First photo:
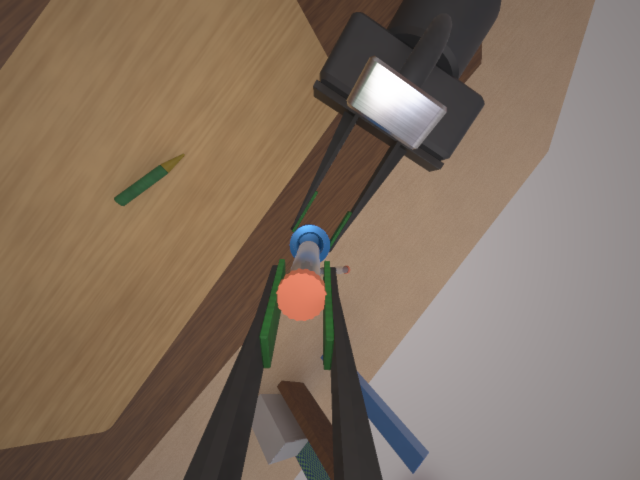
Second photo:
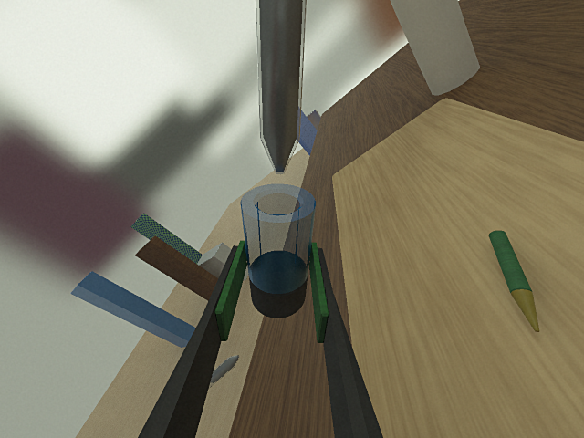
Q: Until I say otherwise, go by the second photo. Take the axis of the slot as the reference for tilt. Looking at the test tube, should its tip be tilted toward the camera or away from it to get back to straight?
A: away
